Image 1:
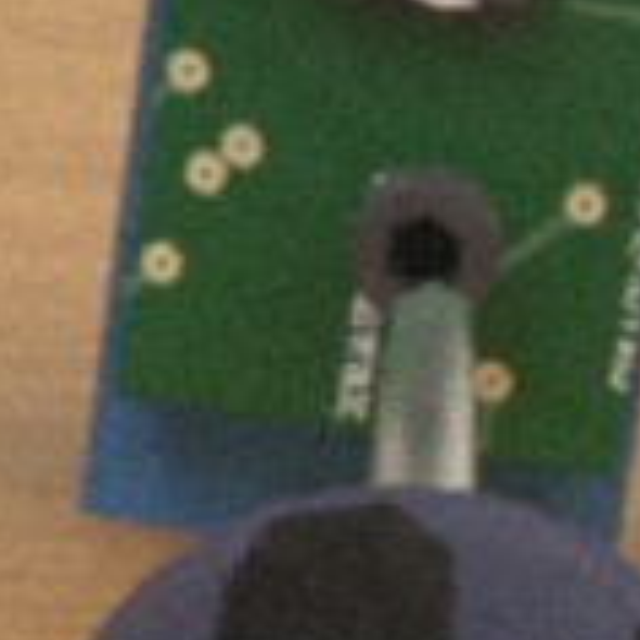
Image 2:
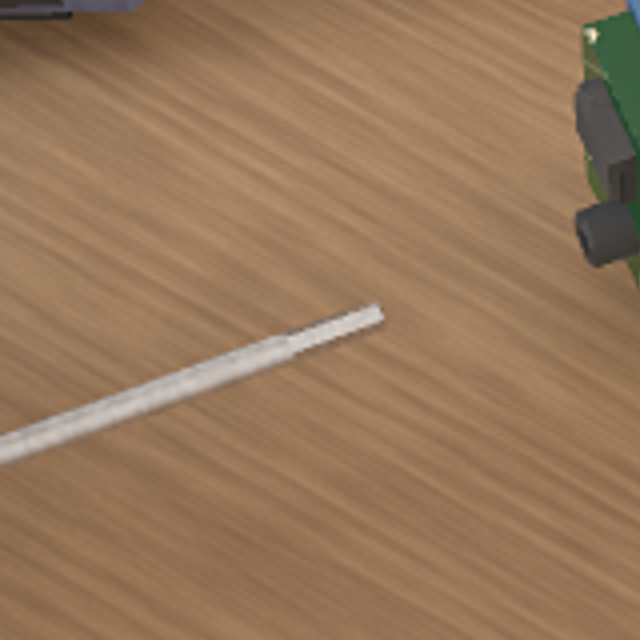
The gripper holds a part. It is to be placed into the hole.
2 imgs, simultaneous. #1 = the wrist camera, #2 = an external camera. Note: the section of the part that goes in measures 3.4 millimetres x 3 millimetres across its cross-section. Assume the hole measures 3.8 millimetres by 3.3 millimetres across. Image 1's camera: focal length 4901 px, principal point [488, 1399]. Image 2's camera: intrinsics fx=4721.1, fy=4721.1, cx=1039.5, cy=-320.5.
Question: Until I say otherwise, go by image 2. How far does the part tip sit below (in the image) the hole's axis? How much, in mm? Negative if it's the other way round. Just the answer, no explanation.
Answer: 0.1

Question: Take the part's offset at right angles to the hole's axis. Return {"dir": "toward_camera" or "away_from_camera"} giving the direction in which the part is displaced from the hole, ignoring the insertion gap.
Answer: {"dir": "toward_camera"}

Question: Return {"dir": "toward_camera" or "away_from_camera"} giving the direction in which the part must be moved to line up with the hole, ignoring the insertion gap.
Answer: {"dir": "away_from_camera"}

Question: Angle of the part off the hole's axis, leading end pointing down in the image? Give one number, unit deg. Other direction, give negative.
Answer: -0.4

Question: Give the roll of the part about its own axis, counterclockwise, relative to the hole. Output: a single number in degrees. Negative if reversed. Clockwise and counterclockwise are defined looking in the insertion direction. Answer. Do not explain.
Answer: 9.4
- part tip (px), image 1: [431, 324]
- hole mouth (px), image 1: [423, 256]
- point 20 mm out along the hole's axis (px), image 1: [412, 334]
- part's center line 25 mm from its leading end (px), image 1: [424, 445]
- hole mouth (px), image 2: [583, 240]
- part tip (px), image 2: [381, 314]
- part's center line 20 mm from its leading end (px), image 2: [197, 381]
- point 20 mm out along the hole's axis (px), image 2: [404, 304]
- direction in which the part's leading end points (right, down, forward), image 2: [0.90, -0.30, 0.31]
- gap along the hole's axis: 22.7 mm
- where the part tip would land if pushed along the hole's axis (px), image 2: [585, 241]
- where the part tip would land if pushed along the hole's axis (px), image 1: [441, 237]
